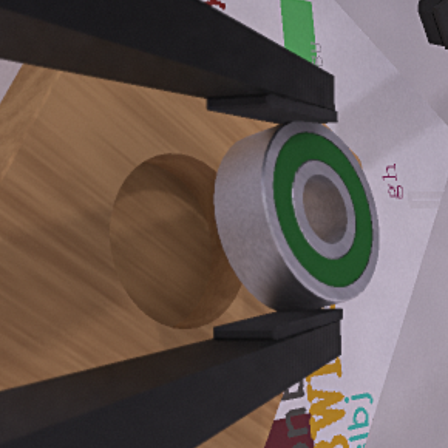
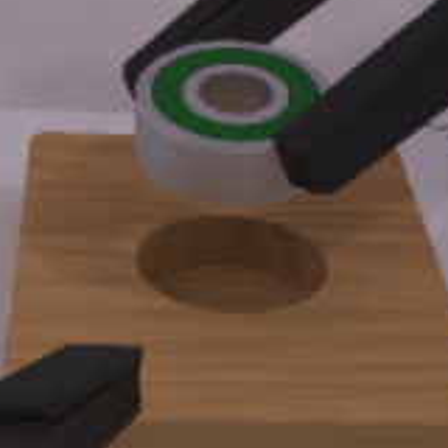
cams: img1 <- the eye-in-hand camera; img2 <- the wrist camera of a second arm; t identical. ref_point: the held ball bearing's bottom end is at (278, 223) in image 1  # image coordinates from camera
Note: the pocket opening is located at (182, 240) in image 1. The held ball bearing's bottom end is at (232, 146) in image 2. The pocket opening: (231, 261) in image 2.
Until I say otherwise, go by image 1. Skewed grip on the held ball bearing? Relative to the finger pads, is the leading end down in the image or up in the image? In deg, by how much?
13° down
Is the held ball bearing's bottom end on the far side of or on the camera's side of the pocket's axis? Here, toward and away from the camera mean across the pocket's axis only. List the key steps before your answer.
Image 1: leading end at (278, 223), pocket at (182, 240)
Image 2: leading end at (232, 146), pocket at (231, 261)
Let g be the gap along the axis, d the offset away from image 1's camera, and s the offset downward in image 1
s ≈ -0.1 mm
In image 1 it looks 14.7 mm out along the axis: 0.65 g + 0.76 d = 14.7
In image 2 it looks 16.6 mm out along the axis: 0.86 g - 0.37 d + 0.34 s = 16.6
Solving: g = 20.2 mm, d = 2.0 mm
Answer: Far side
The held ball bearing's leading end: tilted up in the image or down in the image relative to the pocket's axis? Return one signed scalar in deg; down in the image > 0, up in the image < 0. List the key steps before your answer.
Leading end at (278, 223)
10 mm back along its center line: (328, 207)
If it were straight, that would be at (325, 215)
The difference has a component of 7.2 px up in the image
At about 6.66 px/mm, that's 7.2 / 6.66 = 1.1 mm
Its rear end leans asin(1.1 / 10) = 6° that way, so its leading end points down in the image
Answer: +6
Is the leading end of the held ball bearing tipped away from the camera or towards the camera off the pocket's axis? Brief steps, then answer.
If it were straight, the held ball bearing would be seen about 46° from end-on
It's seen about 53° from end-on
Its rear end leans 53 - 46 = 7° away from the camera, so its leading end points towards the camera
Answer: Towards
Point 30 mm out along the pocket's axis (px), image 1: (315, 218)
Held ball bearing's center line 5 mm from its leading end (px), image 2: (234, 117)
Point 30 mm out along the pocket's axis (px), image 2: (246, 80)
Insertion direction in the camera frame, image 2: [-0.07, 0.91, 0.40]
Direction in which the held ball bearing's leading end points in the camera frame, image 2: [-0.05, 0.84, 0.54]
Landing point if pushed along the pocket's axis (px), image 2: (222, 266)
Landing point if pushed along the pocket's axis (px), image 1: (192, 238)
